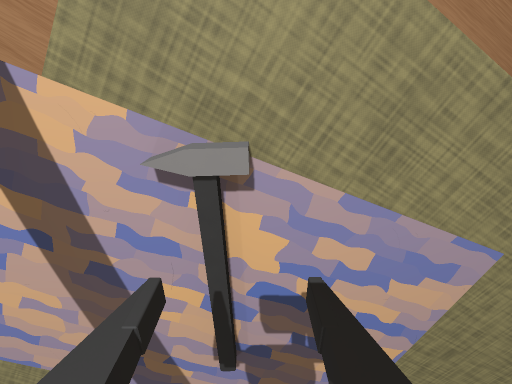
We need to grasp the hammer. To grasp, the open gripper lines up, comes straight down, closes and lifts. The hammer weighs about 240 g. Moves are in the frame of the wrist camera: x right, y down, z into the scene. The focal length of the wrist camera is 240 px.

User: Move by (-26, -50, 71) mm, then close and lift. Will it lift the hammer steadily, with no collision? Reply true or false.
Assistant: true

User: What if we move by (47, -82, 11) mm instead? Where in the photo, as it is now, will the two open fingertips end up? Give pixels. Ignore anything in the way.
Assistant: (256, 132) and (387, 132)
